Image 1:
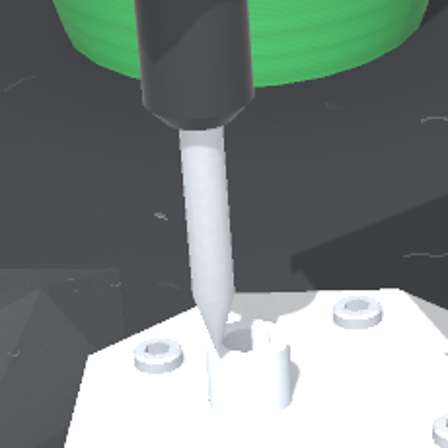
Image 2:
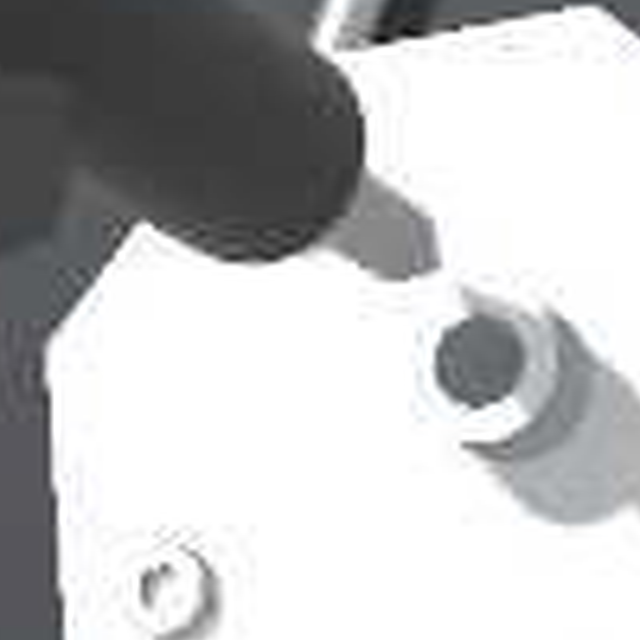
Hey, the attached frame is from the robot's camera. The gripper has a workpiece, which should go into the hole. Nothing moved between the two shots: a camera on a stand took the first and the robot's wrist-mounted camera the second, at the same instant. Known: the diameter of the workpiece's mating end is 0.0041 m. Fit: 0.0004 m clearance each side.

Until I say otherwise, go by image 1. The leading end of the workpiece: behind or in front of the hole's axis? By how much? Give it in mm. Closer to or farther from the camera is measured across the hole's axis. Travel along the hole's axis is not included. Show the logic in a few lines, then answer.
Image 1: tip at (217, 348), hole at (246, 340)
Image 2: tip at (434, 266), hole at (478, 361)
Let g be the gap along the axis, d the offset away from image 1's camera, and s the offset to the right in image 1
s ≈ -2.9 mm
In image 1 it looks -0.6 mm out along the axis: 0.88 g + 0.48 d = -0.6
In image 2 it looks 4.5 mm out along the axis: 0.34 g - 0.94 d + 0.03 s = 4.5
Solving: g = 1.7 mm, d = -4.3 mm
Final answer: in front, 4.3 mm
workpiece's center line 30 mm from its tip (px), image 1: (195, 64)
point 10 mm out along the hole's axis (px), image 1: (240, 251)
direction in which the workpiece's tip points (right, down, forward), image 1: [0.10, 0.89, 0.45]
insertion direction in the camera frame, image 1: [0.10, 0.89, 0.45]
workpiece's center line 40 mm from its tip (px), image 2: (147, 80)
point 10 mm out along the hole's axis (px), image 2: (420, 327)
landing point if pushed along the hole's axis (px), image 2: (444, 272)
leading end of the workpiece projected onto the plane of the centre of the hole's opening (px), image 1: (219, 362)
